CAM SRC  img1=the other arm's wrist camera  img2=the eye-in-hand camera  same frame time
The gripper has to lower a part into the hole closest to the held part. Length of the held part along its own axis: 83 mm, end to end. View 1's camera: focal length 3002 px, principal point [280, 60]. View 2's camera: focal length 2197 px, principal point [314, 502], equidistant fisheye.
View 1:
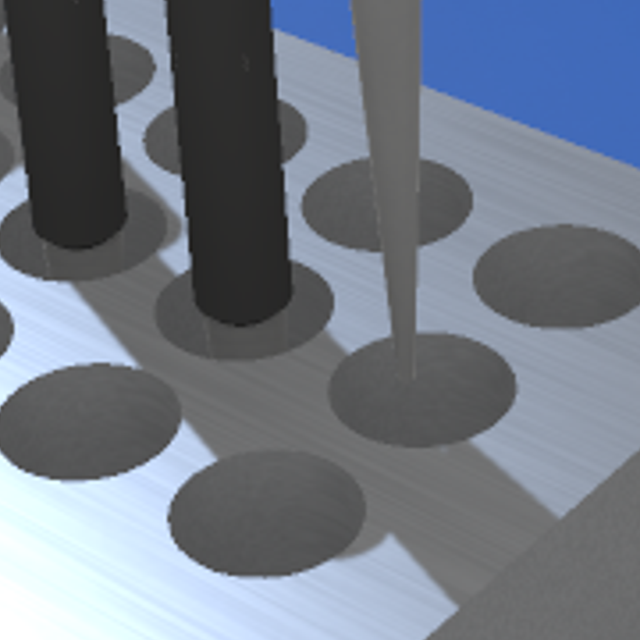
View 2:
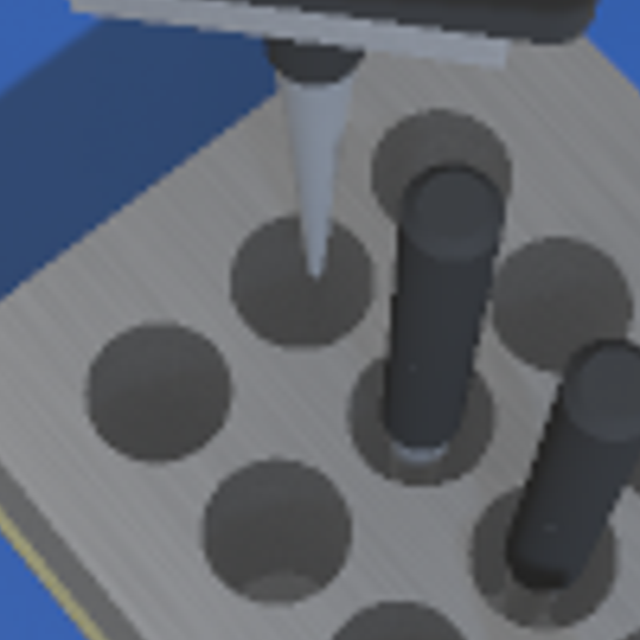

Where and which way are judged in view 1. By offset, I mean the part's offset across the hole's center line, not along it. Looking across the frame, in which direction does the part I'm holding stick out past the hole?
To the left.

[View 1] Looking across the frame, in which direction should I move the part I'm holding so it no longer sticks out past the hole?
To the right.
